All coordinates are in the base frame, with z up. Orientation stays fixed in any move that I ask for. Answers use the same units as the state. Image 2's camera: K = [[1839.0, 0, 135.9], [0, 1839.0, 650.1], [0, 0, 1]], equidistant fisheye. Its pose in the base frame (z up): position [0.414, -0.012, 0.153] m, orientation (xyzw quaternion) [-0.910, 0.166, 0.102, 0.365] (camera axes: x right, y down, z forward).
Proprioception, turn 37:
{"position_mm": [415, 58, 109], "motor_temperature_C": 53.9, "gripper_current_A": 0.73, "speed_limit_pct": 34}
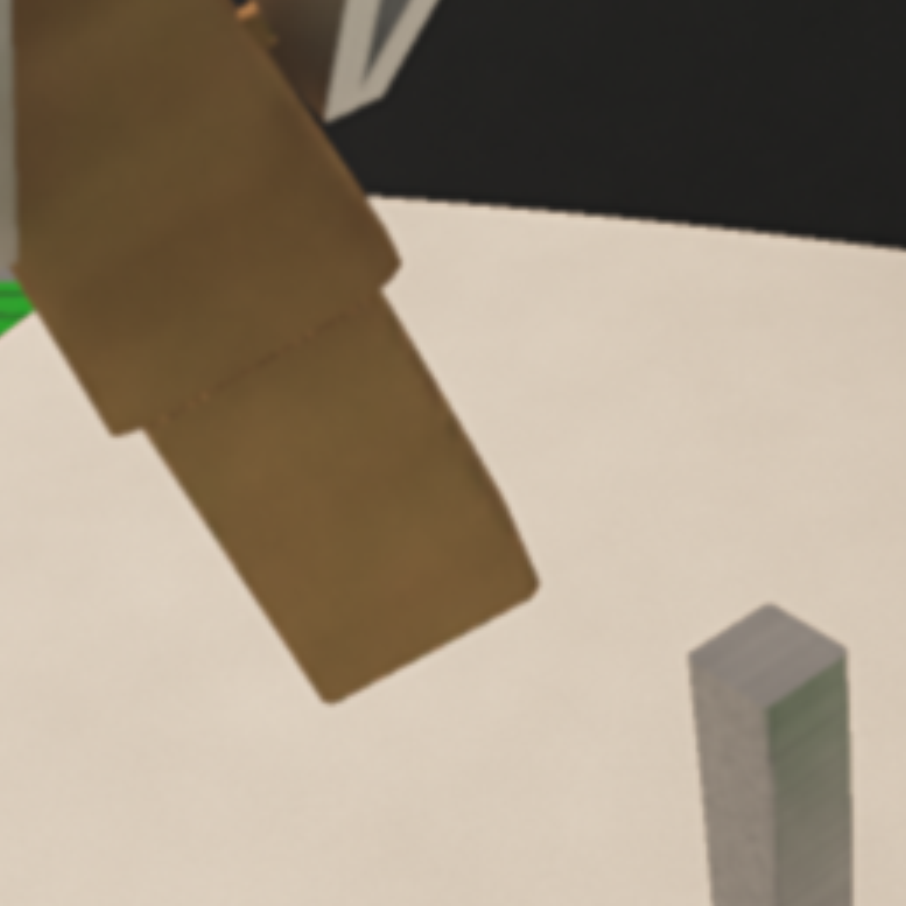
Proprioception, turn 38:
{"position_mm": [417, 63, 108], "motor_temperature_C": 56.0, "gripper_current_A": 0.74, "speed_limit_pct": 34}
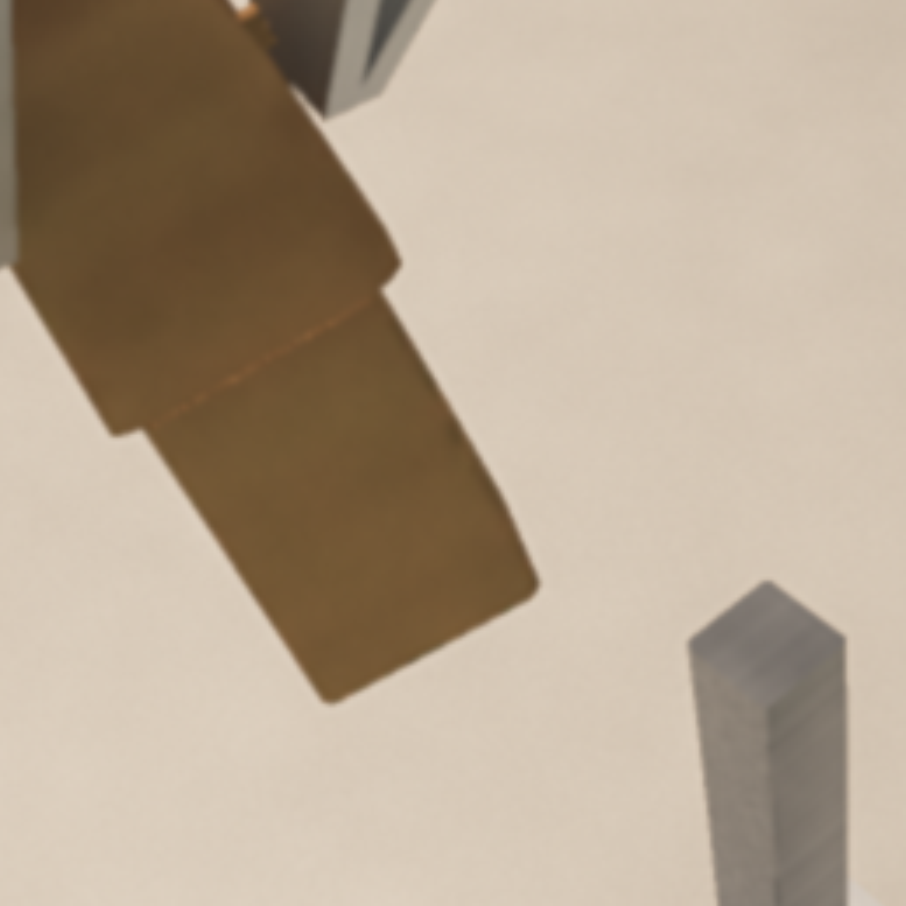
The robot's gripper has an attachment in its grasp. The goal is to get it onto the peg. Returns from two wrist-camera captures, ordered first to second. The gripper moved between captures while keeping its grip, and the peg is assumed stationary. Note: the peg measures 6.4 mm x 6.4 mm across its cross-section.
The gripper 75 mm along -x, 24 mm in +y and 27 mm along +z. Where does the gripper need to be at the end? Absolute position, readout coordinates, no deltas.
[342, 87, 135]
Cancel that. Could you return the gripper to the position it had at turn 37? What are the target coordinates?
[415, 58, 109]
